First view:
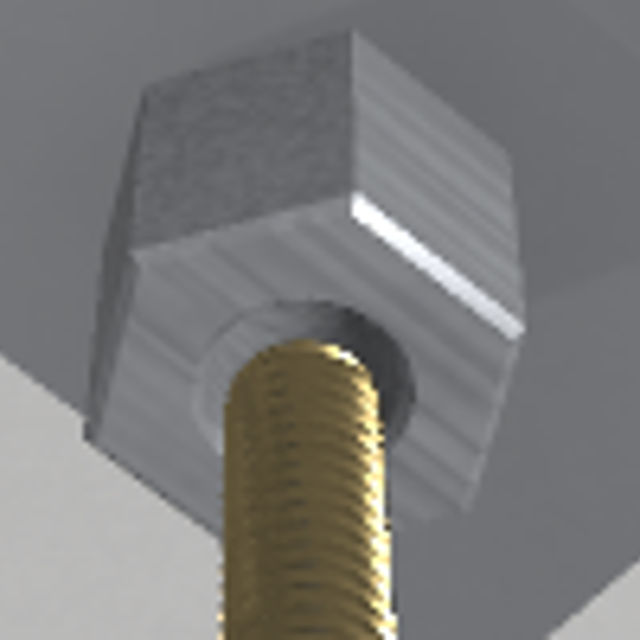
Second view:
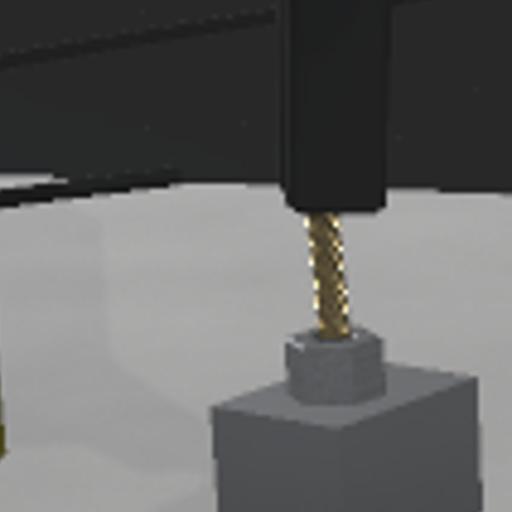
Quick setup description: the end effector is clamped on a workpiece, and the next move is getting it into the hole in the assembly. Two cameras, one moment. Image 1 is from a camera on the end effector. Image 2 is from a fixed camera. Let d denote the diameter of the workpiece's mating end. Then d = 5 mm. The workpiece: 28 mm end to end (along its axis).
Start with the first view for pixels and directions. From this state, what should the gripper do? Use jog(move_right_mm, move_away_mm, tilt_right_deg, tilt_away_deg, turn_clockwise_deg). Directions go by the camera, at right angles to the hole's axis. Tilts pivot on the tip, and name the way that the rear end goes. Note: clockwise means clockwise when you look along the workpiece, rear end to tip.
jog(0.0, -0.2, -1, 2, 0)
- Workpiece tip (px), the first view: (302, 402)
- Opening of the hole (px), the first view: (302, 392)
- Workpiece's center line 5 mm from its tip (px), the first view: (305, 519)
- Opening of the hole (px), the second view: (333, 336)
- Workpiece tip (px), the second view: (334, 334)
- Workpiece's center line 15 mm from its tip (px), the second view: (324, 232)
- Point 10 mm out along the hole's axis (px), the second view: (329, 268)
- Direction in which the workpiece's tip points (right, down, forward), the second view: [0.05, 0.92, 0.39]
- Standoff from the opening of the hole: 0.3 mm
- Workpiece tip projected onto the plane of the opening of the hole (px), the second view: (334, 336)
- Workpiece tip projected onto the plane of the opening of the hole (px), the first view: (302, 396)
